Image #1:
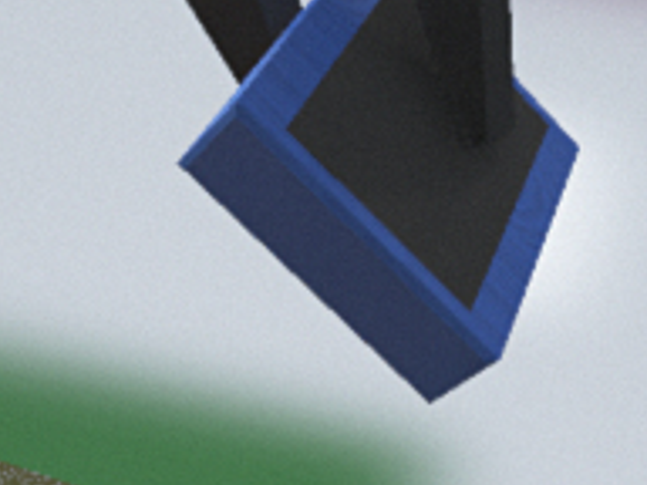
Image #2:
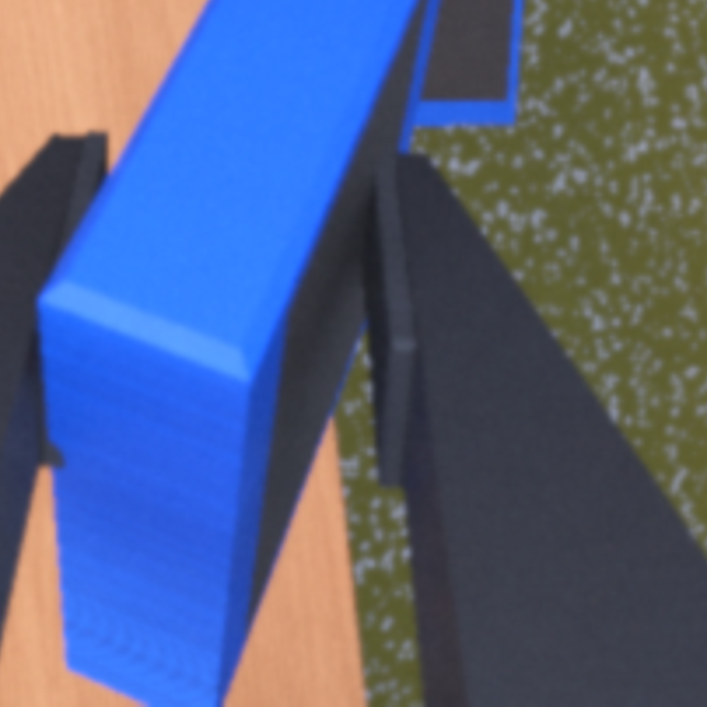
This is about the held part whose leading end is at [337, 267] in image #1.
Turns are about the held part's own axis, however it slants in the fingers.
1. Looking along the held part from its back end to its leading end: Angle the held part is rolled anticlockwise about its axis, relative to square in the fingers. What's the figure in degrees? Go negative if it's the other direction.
-18.9
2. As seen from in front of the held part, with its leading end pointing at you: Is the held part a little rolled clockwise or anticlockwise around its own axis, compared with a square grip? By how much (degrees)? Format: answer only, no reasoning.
18.9 degrees anticlockwise
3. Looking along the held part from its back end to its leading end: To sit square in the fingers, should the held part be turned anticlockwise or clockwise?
Anticlockwise
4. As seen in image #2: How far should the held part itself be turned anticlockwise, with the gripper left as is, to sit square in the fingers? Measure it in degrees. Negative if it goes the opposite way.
18.9
